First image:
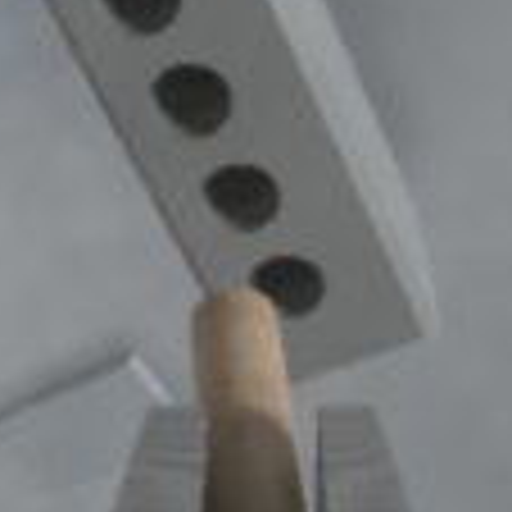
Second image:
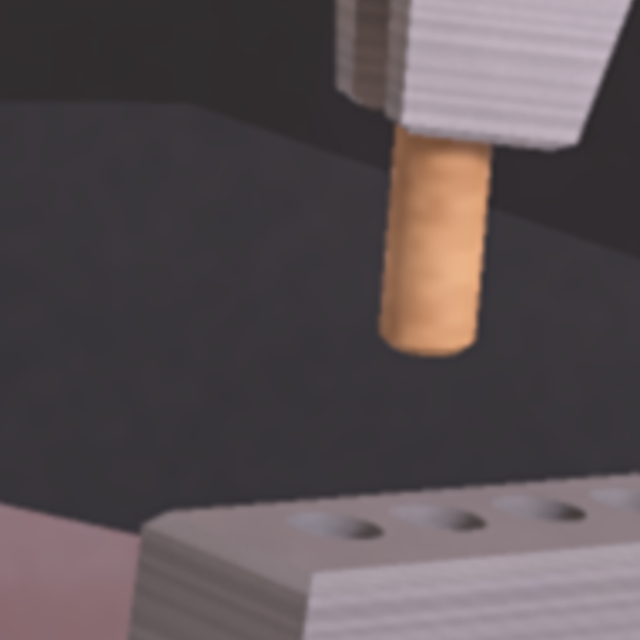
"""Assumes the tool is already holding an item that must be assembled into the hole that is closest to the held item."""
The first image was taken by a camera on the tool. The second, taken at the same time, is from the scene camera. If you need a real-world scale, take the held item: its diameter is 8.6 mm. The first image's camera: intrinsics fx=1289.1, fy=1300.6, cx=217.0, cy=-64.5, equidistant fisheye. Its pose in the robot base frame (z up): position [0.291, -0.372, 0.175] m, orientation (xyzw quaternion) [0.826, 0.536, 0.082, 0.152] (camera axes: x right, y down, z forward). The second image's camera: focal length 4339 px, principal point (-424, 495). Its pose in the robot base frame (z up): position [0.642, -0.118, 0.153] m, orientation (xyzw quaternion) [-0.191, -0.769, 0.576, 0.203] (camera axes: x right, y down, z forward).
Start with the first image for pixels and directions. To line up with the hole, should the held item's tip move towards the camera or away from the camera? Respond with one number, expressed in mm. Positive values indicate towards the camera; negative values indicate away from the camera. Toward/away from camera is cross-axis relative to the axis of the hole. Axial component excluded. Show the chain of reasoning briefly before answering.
The first image: tip at (232, 315), hole at (240, 199)
The second image: tip at (426, 343), hole at (438, 517)
Let g be the gap along the axis, d the offset away from the first image's camera, and s the offset to the right in the first image
s ≈ -0.5 mm
In the first image it looks 11.6 mm out along the axis: 0.52 g + 0.85 d = 11.6
In the second image it looks 15.8 mm out along the axis: 0.97 g - 0.08 d - 0.22 s = 15.8
Solving: g = 16.5 mm, d = 3.6 mm
So: 3.6
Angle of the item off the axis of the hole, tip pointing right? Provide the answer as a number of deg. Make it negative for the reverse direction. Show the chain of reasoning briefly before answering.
Tip at (232, 315)
20 mm back along its center line: (249, 465)
If it were straight, that would be at (228, 450)
The difference has a component of 21.8 px right
At about 11.5 px/mm, that's 21.8 / 11.5 = 1.9 mm
Its rear end leans asin(1.9 / 20) = 5° that way, so its tip points left
So: -5
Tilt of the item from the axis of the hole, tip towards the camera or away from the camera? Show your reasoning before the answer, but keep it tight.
If it were straight, the item would be seen about 37° from end-on
It's seen about 42° from end-on
Its rear end leans 42 - 37 = 5° away from the camera, so its tip points towards the camera
So: towards
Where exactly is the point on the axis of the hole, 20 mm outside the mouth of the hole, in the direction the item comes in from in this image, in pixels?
(237, 307)
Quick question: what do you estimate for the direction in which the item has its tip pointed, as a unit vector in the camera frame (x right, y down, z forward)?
[-0.07, -0.43, 0.90]
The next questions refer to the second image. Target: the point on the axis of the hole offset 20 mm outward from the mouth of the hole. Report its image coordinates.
(469, 309)
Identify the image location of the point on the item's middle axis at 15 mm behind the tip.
(439, 188)
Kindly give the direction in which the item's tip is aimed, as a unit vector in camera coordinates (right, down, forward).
[-0.01, 0.93, 0.36]
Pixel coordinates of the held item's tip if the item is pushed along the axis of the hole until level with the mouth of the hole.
(401, 513)
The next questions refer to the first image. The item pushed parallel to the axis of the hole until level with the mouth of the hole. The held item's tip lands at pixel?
(235, 226)
